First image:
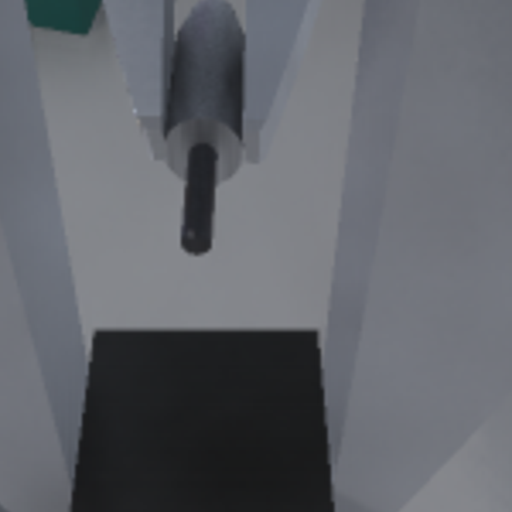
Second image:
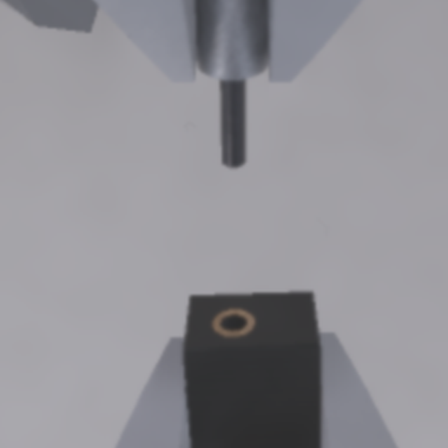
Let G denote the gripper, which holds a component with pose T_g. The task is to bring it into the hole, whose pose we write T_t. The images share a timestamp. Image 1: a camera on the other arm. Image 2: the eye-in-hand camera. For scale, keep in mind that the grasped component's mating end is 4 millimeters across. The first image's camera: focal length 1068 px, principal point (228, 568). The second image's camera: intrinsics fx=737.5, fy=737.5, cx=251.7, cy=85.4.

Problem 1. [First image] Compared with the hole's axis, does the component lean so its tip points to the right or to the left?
Left
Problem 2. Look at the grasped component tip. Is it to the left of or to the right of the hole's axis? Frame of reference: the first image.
Right
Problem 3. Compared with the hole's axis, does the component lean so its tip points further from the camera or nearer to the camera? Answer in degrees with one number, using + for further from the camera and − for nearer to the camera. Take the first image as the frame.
9
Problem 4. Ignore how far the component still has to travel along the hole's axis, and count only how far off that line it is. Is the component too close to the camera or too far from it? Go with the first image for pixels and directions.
Too far
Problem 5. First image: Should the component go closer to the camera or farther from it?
Closer
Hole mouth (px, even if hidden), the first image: (178, 374)
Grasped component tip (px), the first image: (195, 246)
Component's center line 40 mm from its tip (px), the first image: (210, 54)
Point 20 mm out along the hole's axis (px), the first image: (183, 265)
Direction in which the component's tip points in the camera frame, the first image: [-0.04, 0.85, -0.52]
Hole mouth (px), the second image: (233, 323)
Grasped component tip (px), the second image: (233, 163)
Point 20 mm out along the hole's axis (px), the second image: (228, 219)
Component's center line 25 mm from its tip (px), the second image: (232, 20)
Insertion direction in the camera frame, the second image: [0.04, 0.94, 0.33]
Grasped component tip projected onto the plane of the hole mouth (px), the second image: (241, 312)
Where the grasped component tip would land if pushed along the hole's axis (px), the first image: (190, 395)
